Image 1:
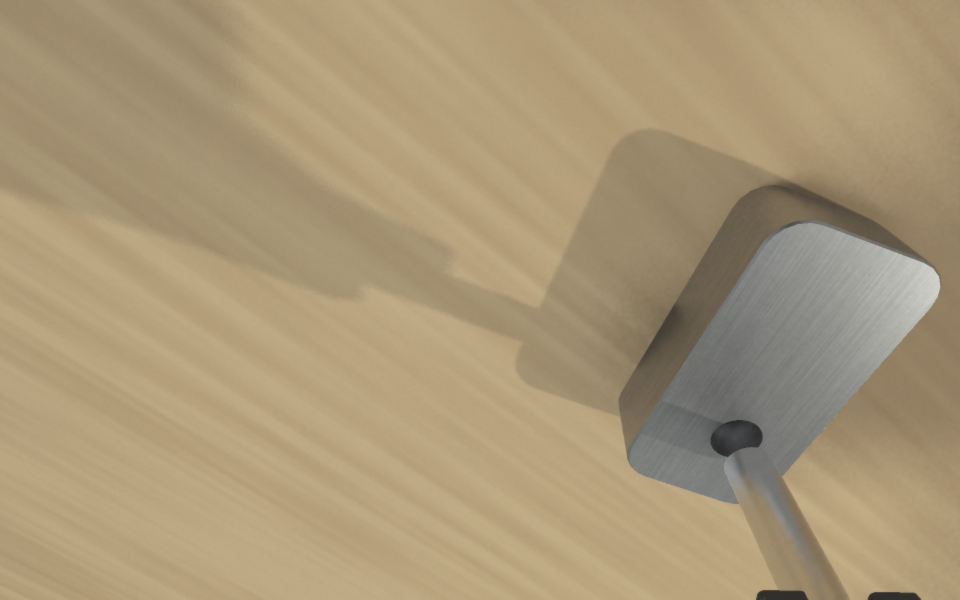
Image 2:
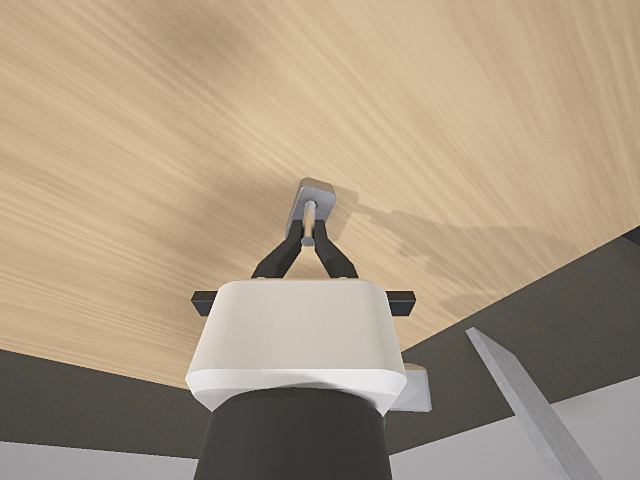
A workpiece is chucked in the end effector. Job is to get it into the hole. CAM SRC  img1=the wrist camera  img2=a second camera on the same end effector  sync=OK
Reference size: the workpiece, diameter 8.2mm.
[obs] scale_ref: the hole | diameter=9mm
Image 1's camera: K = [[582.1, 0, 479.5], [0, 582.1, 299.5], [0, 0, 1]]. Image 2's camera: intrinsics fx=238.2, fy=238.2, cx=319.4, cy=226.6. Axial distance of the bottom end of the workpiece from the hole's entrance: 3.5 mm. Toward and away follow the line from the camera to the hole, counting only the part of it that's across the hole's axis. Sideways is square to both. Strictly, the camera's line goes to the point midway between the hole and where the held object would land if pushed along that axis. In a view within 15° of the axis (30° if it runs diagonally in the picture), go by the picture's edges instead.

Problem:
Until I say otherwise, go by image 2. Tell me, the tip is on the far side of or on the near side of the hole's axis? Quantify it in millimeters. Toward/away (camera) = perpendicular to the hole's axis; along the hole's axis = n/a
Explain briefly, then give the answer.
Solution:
Image 2: tip at (310, 205), hole at (312, 205)
Image 1: tip at (747, 464), hole at (736, 439)
Let g be the gap along the axis, d the offset away from image 2's camera, and s the offset to the right in image 2
s ≈ -1.3 mm
In image 2 it looks -0.5 mm out along the axis: 0.51 g + 0.86 d + 0.01 s = -0.5
In image 1 it looks 4.6 mm out along the axis: 0.71 g - 0.65 d - 0.29 s = 4.6
Solving: g = 3.5 mm, d = -2.7 mm
Answer: 2.7 mm to the near side
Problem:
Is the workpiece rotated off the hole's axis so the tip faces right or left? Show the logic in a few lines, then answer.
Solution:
Tip at (310, 205)
30 mm back along its center line: (308, 228)
If it were straight, that would be at (312, 228)
The difference has a component of 3.4 px left
At about 1.52 px/mm, that's 3.4 / 1.52 = 2.2 mm
Its rear end leans asin(2.2 / 30) = 4° that way, so its tip points right
Answer: right
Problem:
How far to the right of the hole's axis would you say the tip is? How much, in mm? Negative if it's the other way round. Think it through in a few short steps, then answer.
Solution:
Tip at (310, 205), hole at (312, 205)
Gap along the axis ≈ 3.5 mm
Pushed straight in, it lands at (310, 202)
Its miss has a component of 1.7 px left
Scale that way ≈ 1.29 px/mm
Offset = 1.7 / 1.29 = 1.3 mm
Answer: -1.3
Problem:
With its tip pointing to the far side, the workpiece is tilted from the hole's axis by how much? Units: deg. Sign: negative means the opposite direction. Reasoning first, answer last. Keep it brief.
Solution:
Tip at (310, 205)
30 mm back along its center line: (308, 228)
If it were straight, that would be at (312, 228)
The difference has a component of 0.4 px to the near side
At about 1.23 px/mm, that's 0.4 / 1.23 = 0.3 mm
Its rear end leans asin(0.3 / 30) = 1° that way, so its tip points to the far side
Answer: 1
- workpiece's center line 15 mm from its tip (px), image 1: (783, 536)
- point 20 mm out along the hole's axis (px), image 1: (773, 532)
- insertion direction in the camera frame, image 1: [0.10, -0.49, 0.86]
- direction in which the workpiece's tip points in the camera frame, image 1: [0.02, -0.50, 0.86]
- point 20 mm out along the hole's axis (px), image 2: (313, 220)
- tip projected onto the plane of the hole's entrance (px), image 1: (741, 450)
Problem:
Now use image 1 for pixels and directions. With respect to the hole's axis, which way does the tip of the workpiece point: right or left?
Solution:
left
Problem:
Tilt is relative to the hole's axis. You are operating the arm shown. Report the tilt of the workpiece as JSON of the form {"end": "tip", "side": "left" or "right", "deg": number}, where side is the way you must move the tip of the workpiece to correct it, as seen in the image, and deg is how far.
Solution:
{"end": "tip", "side": "right", "deg": 4}
